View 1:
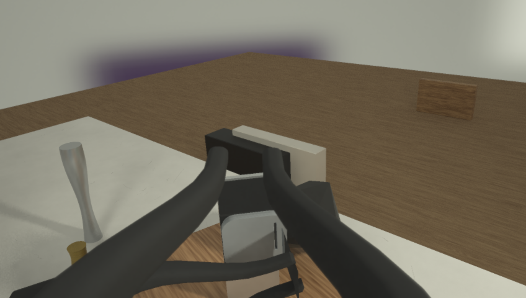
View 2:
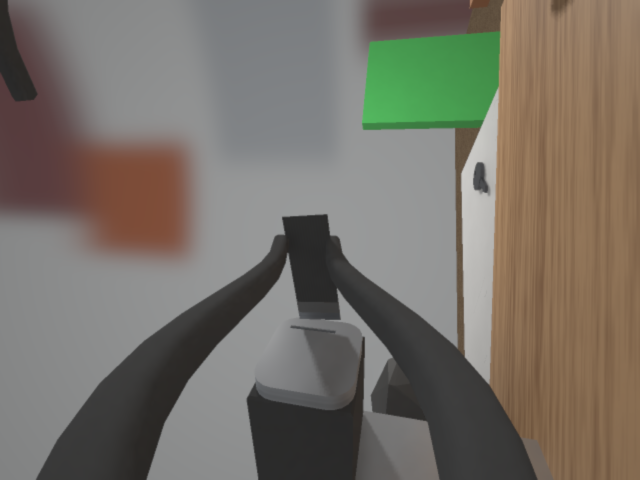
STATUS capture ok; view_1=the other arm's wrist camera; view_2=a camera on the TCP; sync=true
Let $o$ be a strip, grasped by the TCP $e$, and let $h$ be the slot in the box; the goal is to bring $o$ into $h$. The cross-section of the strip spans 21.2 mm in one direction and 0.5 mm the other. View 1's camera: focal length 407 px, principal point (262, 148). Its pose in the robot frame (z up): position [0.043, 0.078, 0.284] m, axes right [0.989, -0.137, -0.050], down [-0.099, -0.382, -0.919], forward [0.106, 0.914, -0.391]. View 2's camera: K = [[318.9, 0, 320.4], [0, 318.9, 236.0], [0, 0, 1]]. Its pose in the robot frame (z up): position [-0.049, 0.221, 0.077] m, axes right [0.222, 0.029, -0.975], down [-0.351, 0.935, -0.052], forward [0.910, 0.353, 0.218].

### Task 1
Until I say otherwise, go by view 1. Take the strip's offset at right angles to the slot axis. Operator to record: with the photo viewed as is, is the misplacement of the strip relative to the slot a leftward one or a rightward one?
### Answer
Rightward

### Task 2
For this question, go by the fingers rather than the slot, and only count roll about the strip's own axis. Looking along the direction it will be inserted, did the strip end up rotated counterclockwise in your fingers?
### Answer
No

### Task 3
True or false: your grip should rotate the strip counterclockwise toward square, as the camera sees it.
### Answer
True

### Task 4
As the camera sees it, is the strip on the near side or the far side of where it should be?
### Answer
the far side

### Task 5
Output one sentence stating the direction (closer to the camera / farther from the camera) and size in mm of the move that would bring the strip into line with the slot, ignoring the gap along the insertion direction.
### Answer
Move it 3.5 mm closer to the camera.

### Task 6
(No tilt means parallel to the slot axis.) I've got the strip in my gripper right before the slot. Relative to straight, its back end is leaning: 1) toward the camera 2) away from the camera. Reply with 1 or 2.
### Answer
1

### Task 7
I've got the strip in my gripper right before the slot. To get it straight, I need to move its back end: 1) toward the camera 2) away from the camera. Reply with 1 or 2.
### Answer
2
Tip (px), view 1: (282, 241)
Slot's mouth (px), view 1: (275, 236)
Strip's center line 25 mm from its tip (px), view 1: (289, 260)
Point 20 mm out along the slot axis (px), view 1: (280, 253)
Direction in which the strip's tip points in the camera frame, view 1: [-0.13, -0.29, 0.95]
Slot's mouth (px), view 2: (312, 329)
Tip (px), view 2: (320, 319)
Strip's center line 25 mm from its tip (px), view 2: (313, 274)
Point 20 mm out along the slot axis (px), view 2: (311, 293)
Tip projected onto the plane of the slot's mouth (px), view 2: (320, 324)
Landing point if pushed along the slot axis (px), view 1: (281, 238)

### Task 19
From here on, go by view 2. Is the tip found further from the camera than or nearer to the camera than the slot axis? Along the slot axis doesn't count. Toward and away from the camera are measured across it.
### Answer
Further

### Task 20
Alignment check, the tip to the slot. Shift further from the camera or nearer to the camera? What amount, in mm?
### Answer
Nearer, 3.5 mm

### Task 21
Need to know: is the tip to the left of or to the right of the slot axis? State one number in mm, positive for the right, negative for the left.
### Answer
3.7

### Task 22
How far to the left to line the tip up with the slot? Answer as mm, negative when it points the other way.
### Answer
3.7
